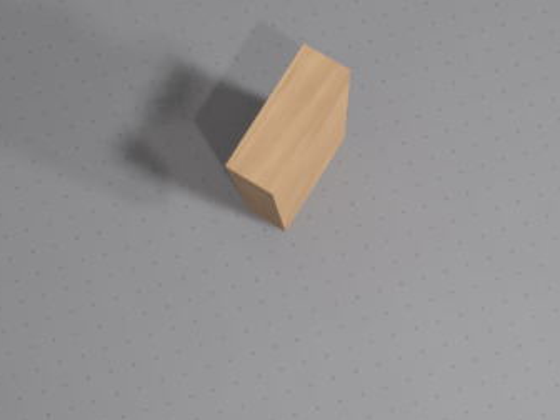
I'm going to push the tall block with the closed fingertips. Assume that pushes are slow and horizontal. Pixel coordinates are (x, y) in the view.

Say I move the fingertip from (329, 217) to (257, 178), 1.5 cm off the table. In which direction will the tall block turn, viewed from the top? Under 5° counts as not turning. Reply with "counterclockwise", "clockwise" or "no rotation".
clockwise
